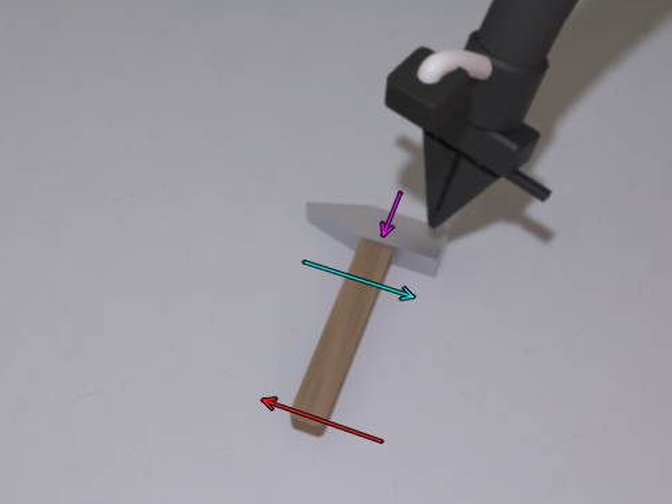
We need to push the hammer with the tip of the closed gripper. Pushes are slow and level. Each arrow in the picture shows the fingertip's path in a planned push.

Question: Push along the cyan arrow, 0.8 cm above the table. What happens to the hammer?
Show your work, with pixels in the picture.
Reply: The push goes from (304, 261) to (413, 296).
In the picture, it goes mostly right.
The center of mass is at (383, 244). Projected to the push's height, it's at (382, 248).
The push's line passes below the center of mass.
Pushing right, below the center of mass, turns it counterclockwise.
Answer: It slides, and turns counterclockwise by about 60° (seen from above).
